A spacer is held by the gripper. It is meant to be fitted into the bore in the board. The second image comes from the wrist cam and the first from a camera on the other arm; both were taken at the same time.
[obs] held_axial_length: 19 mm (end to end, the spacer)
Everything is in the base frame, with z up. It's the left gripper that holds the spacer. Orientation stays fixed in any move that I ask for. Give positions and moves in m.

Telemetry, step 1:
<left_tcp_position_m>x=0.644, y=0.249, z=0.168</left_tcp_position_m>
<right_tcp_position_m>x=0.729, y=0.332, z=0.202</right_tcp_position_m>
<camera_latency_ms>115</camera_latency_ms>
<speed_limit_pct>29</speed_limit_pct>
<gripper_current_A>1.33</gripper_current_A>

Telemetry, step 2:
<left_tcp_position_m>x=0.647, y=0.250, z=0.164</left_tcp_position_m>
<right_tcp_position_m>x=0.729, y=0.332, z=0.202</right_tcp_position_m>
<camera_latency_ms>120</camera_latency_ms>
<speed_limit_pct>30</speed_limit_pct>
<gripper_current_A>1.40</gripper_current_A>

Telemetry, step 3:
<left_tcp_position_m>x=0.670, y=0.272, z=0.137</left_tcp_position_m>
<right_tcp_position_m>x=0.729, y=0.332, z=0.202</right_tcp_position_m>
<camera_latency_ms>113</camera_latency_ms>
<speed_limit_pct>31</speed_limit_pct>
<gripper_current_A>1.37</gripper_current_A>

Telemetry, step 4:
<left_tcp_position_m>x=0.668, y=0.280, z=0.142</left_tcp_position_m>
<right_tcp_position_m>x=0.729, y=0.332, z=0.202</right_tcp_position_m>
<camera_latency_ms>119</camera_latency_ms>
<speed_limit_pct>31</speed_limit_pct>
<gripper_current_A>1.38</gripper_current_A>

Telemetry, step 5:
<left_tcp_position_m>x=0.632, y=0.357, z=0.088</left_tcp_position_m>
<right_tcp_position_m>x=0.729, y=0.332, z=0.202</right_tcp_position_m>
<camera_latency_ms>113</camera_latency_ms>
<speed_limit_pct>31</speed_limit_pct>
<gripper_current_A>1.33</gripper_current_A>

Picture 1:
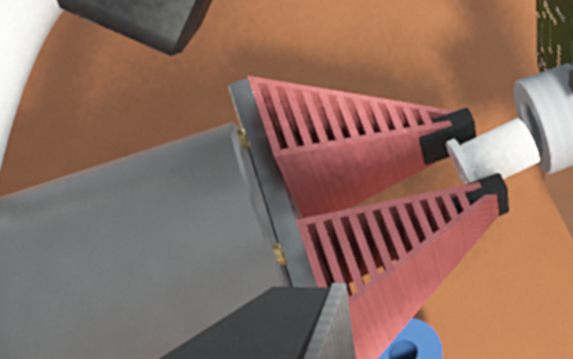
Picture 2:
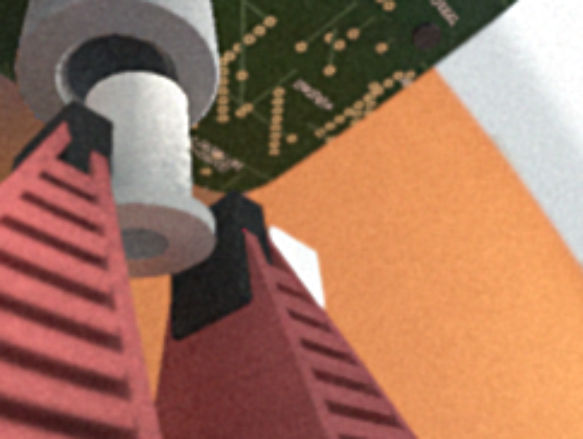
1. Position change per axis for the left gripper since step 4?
x=-0.036, y=0.077, z=-0.054
